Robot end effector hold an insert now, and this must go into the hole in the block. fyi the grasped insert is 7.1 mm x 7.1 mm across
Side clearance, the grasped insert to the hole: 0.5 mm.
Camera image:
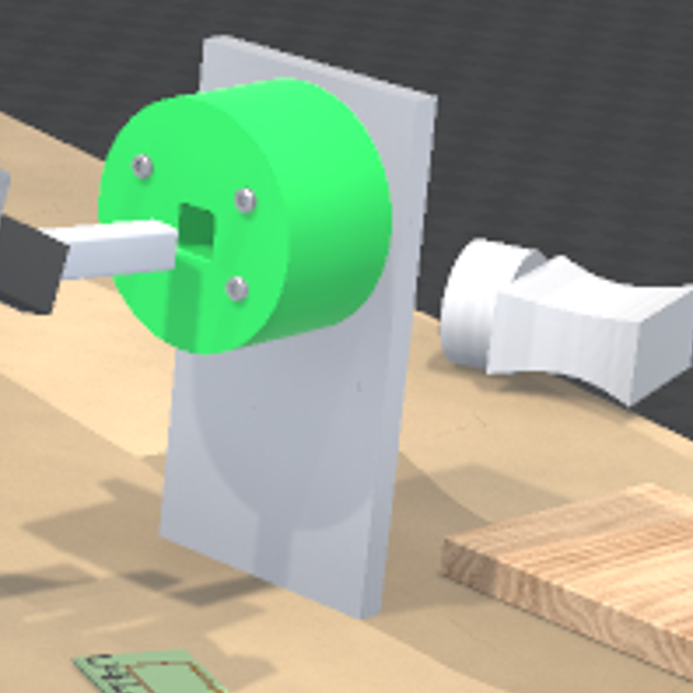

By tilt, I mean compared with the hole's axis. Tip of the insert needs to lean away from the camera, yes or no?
Yes
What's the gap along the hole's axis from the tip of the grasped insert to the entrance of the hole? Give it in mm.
5.6 mm
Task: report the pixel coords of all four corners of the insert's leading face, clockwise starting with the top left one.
[151, 218], [178, 229], [173, 271], [146, 259]
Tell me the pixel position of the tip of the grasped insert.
[162, 244]
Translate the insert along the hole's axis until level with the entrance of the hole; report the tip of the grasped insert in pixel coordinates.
[185, 239]
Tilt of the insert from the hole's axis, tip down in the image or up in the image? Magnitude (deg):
Down, 5.2 deg
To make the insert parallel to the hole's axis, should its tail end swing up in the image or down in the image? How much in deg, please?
Down, 5.2 deg
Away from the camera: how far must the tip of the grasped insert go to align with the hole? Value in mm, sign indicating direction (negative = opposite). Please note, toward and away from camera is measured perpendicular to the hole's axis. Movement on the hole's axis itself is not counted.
-2.4
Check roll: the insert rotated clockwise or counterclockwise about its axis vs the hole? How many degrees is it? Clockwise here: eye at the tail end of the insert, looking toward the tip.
Counterclockwise, 0.3 deg
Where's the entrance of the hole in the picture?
[194, 231]
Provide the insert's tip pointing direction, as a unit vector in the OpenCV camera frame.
[0.85, -0.09, 0.52]
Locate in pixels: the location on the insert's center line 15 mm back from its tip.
[91, 251]
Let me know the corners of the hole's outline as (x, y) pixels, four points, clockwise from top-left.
[179, 202], [215, 214], [210, 261], [175, 249]
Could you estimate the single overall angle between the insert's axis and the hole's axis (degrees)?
7.6 deg
